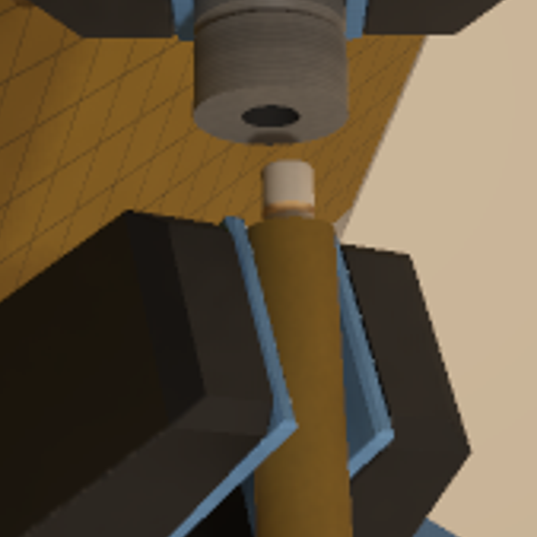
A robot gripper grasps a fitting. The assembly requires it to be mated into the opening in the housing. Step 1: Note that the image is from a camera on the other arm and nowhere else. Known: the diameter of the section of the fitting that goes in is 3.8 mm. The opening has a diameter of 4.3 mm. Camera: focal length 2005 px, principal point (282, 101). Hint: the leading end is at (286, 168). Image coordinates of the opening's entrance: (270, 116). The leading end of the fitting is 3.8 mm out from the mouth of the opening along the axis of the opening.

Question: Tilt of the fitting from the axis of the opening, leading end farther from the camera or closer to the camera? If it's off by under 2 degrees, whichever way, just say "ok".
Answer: ok
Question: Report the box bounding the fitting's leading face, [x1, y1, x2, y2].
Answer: [261, 159, 312, 177]
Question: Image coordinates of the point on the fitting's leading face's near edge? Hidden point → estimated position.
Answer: (286, 159)
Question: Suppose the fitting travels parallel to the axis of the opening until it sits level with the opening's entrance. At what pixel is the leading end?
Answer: (285, 121)
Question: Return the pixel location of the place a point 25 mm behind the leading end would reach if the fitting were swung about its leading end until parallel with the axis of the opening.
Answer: (291, 508)
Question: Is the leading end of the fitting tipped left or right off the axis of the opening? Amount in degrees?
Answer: Left, 2 degrees
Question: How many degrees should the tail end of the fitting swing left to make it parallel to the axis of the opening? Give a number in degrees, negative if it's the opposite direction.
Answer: 2
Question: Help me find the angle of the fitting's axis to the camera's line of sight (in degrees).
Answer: 69 degrees
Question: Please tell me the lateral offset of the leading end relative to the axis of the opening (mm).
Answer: 1.4 mm
